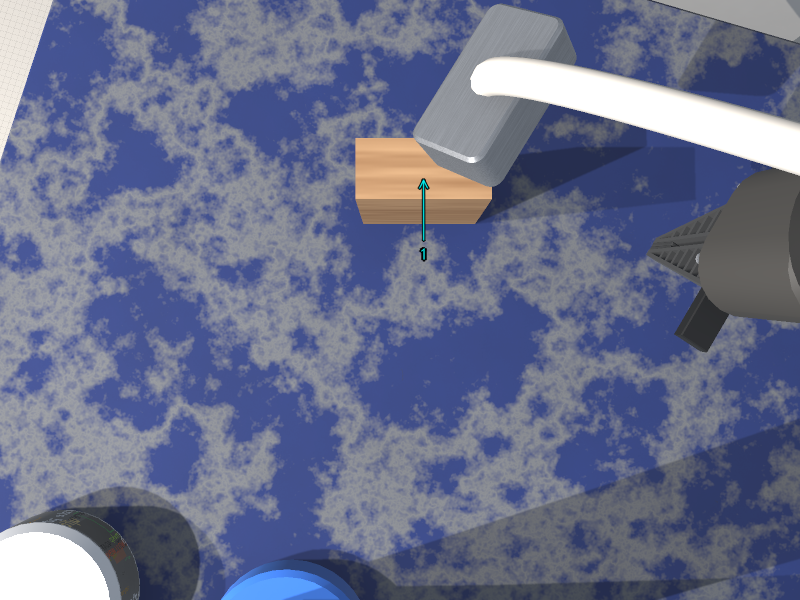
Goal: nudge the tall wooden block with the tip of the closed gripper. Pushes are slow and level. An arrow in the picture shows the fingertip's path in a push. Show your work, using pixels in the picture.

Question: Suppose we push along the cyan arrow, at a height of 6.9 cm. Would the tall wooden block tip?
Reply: Center of mass: [421, 185]
Path: [423, 240] to [423, 180]
The push is 6.9 cm up, and the edge of the base is 1.4 cm past the center of mass.
Tipping takes table friction over about 0.2, and most tables have more.
Answer: Yes.
